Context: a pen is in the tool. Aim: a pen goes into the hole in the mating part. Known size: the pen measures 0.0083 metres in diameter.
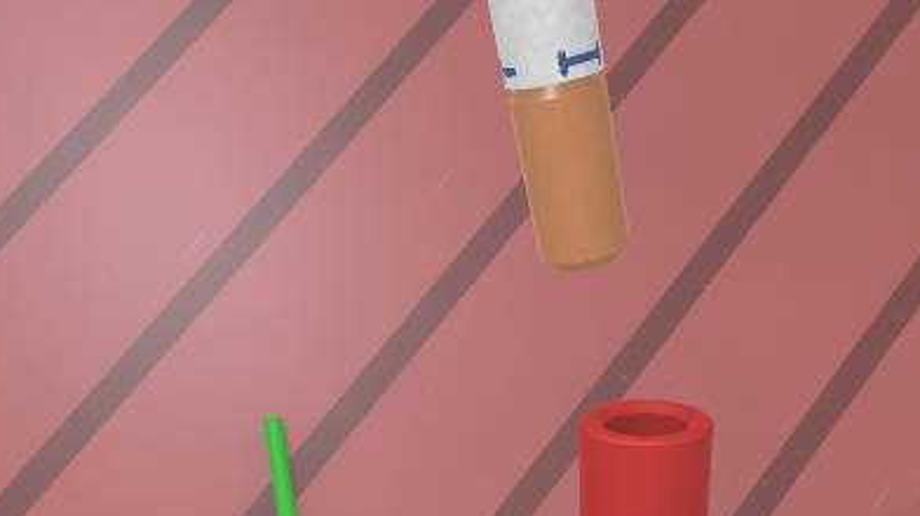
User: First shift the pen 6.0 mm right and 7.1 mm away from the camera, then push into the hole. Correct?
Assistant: Not yet. Swing the pen's back end 10° right and 5° away from the camera, pivoting on its leading end. Then make that move, and slide it straight in.
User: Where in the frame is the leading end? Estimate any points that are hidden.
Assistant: (586, 260)
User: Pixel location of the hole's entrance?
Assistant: (646, 418)
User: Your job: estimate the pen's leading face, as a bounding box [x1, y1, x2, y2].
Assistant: [553, 249, 620, 271]
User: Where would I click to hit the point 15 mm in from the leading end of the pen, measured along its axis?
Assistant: (554, 75)
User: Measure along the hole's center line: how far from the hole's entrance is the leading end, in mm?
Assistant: 17.2 mm
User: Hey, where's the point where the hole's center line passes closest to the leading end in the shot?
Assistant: (650, 246)
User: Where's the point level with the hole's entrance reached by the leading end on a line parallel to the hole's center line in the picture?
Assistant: (587, 441)
